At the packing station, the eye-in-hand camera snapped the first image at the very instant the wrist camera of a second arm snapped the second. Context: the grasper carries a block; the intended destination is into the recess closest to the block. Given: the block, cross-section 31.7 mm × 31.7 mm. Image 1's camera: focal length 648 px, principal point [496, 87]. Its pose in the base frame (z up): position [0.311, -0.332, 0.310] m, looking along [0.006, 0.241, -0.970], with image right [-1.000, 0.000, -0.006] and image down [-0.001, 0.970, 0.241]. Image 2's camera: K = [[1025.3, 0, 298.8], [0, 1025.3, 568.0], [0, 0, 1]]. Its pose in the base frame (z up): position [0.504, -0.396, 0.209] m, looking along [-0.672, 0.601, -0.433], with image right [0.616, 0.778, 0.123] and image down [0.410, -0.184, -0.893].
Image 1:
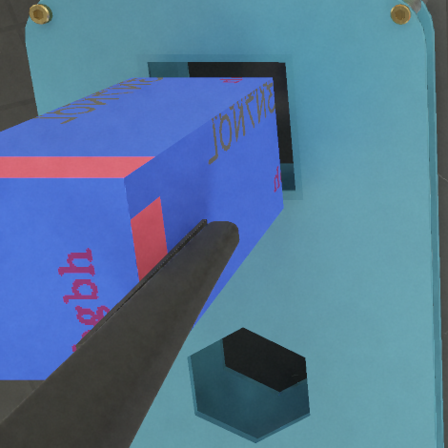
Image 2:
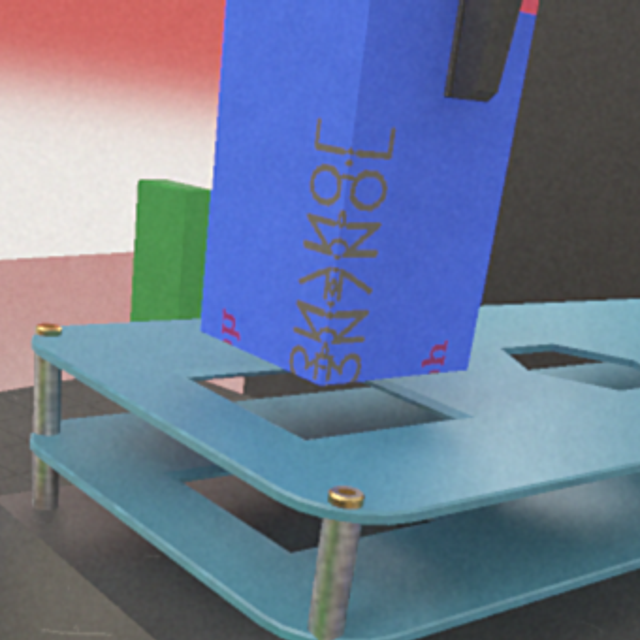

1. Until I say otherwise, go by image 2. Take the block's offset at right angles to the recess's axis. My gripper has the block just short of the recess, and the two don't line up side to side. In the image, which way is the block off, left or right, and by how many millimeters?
Right, 1.0 mm
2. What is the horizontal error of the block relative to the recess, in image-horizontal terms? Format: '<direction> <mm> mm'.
right 1.0 mm
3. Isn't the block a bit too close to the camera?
No
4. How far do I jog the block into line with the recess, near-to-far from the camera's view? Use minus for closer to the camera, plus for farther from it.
-1.0 mm
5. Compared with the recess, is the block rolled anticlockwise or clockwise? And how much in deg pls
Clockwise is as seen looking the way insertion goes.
0.0°
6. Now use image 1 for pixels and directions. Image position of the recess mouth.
[221, 129]
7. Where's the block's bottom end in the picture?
[209, 144]
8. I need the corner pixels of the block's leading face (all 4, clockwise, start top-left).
[131, 77], [272, 77], [283, 208], [149, 208]
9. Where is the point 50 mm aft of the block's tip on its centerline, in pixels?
[72, 248]
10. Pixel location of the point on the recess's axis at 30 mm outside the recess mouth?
[158, 175]
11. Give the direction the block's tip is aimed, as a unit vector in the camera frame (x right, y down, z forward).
[0.00, -0.24, 0.97]
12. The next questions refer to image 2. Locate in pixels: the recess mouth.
[321, 393]
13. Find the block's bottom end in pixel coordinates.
[333, 350]
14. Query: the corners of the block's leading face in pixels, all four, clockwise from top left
[200, 331], [343, 323], [467, 370], [320, 385]
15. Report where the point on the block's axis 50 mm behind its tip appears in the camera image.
[378, 9]
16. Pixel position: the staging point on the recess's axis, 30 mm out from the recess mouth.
[346, 206]
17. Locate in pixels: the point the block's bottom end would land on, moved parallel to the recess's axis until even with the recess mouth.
[327, 392]
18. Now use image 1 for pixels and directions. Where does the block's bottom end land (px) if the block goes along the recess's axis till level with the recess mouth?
[222, 134]
